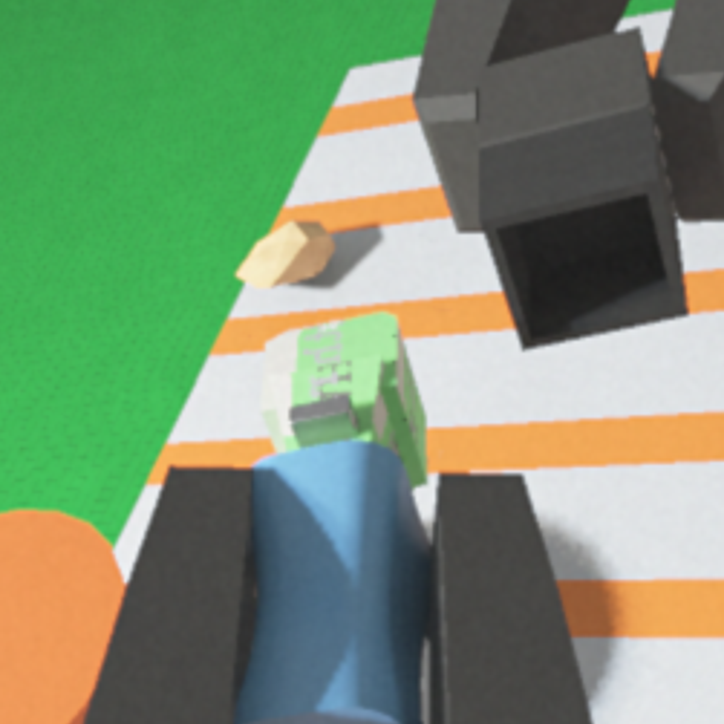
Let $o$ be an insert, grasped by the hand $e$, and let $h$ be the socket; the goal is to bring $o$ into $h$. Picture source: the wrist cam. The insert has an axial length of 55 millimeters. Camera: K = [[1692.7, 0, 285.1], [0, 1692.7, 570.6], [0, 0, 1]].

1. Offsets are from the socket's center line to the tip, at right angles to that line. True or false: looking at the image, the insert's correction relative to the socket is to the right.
True
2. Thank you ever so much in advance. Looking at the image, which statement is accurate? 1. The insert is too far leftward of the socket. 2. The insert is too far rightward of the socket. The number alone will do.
1
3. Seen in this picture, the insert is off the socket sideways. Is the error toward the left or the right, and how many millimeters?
Toward the left, 23.4 mm
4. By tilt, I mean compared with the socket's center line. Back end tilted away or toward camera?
toward
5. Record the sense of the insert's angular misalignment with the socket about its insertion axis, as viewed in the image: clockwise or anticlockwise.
clockwise
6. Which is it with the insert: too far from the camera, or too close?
Too far from the camera, 10.6 mm.
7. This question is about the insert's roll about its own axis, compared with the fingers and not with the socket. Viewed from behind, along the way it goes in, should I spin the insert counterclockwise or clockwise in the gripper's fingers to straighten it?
clockwise
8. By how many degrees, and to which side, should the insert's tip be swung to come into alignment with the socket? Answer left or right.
2 degrees, right
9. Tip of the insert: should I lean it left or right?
Right.
